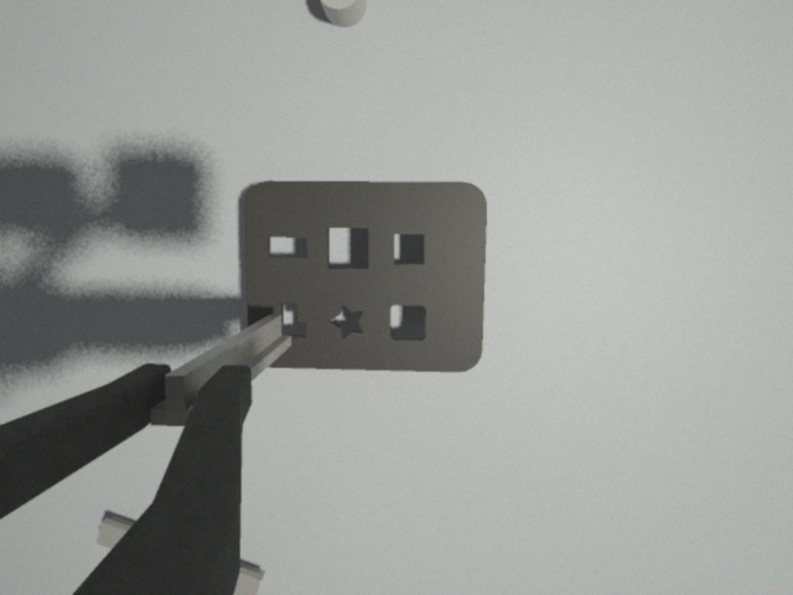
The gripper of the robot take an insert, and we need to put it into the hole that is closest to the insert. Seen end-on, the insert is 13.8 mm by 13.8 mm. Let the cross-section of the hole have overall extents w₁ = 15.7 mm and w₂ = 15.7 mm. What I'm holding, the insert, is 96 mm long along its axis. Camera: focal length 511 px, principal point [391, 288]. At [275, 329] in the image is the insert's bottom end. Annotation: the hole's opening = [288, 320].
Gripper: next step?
It's lined up and straight, so slide it straight in.

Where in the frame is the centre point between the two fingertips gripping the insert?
[196, 385]

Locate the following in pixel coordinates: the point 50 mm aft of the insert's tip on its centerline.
[237, 357]

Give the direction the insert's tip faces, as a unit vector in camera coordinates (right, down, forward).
[0.05, -0.11, 0.99]

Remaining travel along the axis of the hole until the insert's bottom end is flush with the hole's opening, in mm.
21 mm

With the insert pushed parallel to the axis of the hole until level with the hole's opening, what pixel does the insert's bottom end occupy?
[287, 321]

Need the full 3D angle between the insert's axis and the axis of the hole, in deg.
0°
